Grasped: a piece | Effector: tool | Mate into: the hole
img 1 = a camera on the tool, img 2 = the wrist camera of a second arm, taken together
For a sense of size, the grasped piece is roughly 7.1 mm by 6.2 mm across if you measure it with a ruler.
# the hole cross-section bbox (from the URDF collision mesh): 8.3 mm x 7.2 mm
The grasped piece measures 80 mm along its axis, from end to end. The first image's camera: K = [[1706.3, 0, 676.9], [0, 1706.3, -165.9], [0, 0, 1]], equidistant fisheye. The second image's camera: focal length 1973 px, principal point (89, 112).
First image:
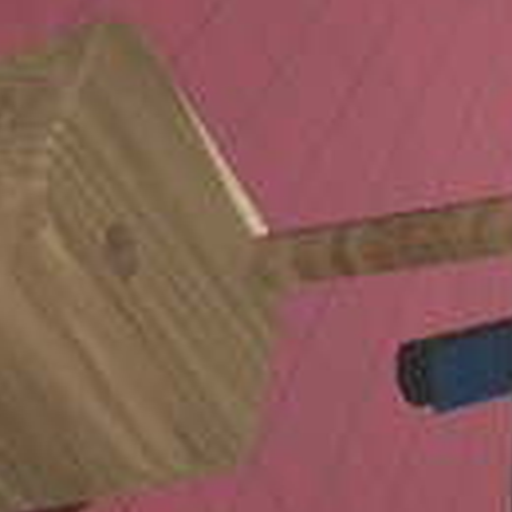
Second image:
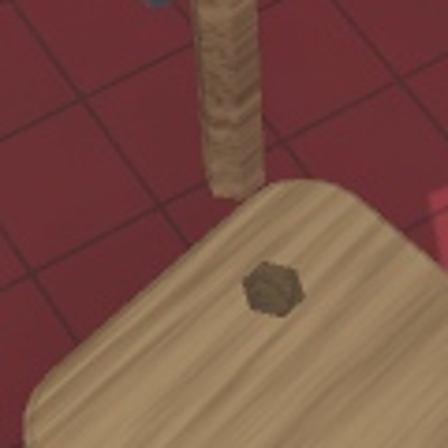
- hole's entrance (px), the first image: (121, 250)
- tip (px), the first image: (262, 261)
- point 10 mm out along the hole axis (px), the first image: (186, 232)
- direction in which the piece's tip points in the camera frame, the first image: [-0.93, 0.23, 0.29]
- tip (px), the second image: (234, 177)
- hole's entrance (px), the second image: (273, 289)
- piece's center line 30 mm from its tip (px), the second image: (223, 0)
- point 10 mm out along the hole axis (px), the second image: (281, 250)
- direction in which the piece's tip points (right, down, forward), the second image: [0.10, 0.64, 0.76]
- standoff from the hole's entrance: 21 mm
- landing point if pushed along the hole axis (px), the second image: (219, 264)
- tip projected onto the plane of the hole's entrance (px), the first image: (118, 299)

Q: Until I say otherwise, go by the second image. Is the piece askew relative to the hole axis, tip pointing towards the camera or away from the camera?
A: towards

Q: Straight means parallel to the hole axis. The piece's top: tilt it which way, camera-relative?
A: Toward the camera.

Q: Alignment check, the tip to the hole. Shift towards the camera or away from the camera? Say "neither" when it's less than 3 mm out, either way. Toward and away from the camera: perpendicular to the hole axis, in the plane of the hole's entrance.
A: neither

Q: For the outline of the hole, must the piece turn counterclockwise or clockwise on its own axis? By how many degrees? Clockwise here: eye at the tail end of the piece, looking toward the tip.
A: 0 deg

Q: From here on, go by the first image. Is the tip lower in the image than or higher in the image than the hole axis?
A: lower

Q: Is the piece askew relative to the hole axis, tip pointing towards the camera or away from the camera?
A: away

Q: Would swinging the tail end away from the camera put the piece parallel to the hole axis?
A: yes
